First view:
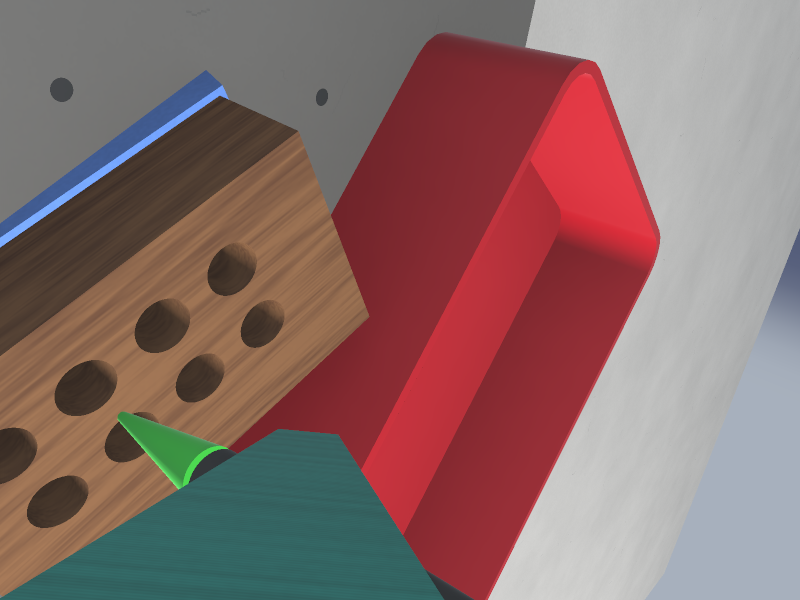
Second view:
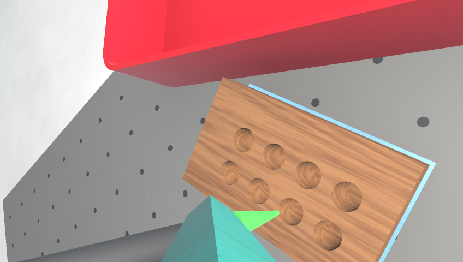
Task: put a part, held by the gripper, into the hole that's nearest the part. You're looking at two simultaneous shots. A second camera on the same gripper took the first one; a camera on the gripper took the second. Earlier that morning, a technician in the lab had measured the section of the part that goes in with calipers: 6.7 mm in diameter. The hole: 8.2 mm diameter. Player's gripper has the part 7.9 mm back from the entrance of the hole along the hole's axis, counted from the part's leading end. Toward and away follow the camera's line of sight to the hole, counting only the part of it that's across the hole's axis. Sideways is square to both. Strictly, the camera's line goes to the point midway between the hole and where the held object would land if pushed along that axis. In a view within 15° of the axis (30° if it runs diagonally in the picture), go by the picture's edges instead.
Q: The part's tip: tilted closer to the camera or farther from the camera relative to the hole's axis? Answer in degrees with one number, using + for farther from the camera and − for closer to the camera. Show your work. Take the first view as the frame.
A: Tip at (122, 416)
10 mm back along its center line: (167, 446)
If it were straight, that would be at (164, 460)
The difference has a component of 7.2 px closer to the camera
At about 5.79 px/mm, that's 7.2 / 5.79 = 1.2 mm
Its back end leans asin(1.2 / 10) = 7° that way, so its tip points farther from the camera
Answer: 7
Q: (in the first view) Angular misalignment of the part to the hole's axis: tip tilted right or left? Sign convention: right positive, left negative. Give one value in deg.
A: -7
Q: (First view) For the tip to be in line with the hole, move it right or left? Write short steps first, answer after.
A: Tip at (122, 416), hole at (86, 388)
Gap along the axis ≈ 7.9 mm
Pushed straight in, it lands at (92, 385)
Its miss has a component of 6.2 px right
Scale that way ≈ 8.33 px/mm
Offset = 6.2 / 8.33 = 0.7 mm
Answer: Left
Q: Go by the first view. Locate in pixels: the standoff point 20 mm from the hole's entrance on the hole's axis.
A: (167, 474)
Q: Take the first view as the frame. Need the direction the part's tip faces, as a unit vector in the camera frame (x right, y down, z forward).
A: [-0.75, -0.25, 0.61]
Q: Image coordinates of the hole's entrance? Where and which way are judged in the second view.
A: (290, 211)
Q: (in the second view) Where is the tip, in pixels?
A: (277, 212)
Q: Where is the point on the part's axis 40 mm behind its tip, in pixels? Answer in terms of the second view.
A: (157, 247)
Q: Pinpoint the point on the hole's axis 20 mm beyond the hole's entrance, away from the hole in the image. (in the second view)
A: (258, 221)
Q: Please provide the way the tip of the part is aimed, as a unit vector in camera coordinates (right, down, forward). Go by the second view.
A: [0.68, 0.01, 0.73]
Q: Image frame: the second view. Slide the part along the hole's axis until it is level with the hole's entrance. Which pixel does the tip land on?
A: (288, 209)
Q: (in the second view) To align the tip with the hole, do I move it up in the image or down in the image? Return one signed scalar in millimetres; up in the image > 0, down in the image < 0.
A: -0.8
